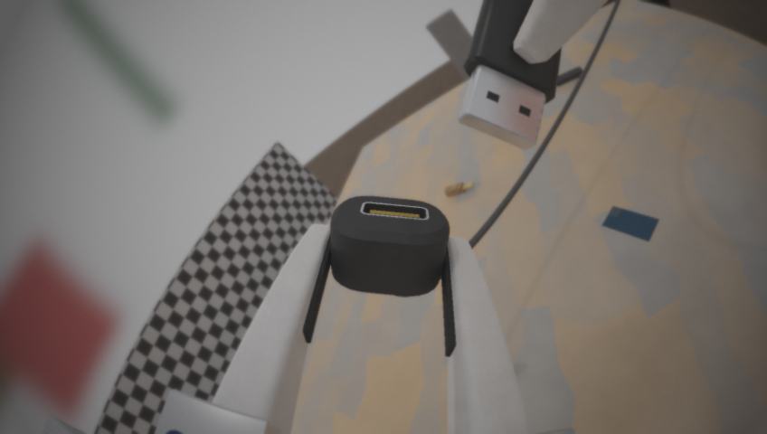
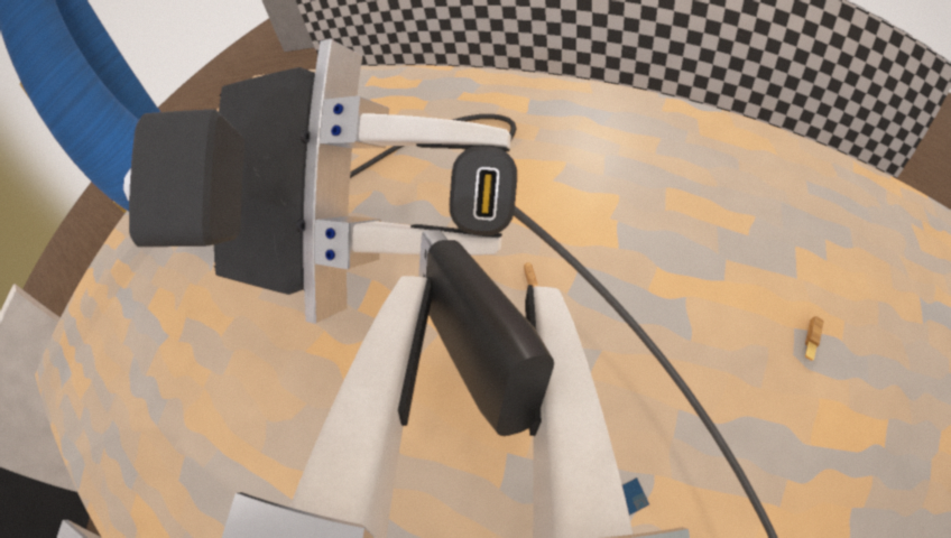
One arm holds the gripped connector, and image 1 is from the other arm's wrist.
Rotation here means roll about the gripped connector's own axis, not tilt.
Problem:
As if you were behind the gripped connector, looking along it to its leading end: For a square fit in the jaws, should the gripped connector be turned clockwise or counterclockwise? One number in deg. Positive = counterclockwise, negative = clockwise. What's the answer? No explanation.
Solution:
4
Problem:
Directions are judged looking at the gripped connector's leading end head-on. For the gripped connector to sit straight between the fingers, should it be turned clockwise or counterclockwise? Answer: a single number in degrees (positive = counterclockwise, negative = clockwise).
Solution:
-4
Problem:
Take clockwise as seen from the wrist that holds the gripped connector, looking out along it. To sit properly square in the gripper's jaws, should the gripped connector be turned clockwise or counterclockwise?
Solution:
counterclockwise
